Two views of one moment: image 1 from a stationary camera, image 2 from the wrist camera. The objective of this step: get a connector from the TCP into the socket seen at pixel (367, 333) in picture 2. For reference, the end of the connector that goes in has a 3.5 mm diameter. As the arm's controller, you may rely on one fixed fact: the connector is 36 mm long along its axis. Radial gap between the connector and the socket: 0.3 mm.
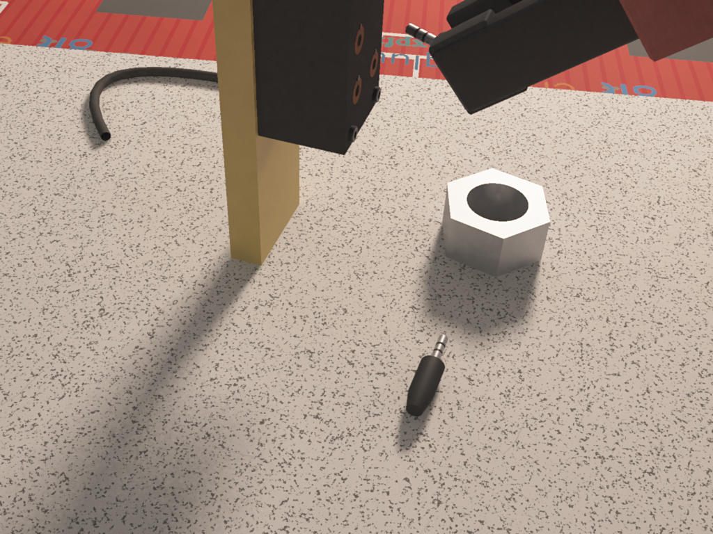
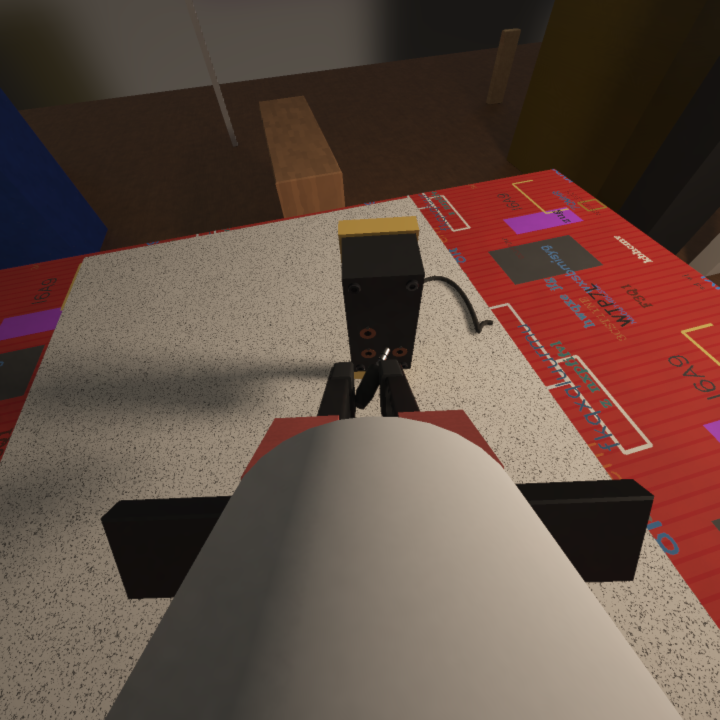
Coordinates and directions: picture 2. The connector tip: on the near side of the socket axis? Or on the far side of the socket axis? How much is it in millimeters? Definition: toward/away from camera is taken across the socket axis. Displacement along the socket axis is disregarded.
2 mm to the near side
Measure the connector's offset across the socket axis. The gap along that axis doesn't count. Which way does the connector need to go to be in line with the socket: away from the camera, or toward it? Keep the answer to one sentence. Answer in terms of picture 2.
It needs to go away from the camera.
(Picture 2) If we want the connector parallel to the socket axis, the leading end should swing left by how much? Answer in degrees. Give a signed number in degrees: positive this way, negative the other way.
26
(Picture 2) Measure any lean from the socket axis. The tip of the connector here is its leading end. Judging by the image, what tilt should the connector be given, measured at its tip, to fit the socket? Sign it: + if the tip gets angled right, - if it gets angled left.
-26°
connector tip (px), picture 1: [407, 28]
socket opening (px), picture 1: [359, 40]
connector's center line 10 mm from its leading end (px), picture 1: [430, 40]
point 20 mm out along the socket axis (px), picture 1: [419, 52]
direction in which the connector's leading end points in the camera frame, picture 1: [-0.71, -0.51, 0.49]
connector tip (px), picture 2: [387, 349]
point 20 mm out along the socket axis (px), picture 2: [369, 363]
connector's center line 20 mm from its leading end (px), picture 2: [372, 379]
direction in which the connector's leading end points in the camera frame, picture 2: [0.41, -0.76, 0.50]
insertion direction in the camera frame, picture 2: [-0.03, -0.81, 0.58]
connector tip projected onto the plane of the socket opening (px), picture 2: [385, 329]
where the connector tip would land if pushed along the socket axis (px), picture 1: [368, 20]
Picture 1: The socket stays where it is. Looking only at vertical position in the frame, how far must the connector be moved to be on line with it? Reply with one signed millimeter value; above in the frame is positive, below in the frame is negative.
-7 mm
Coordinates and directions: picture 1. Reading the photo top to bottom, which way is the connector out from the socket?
Toward the top
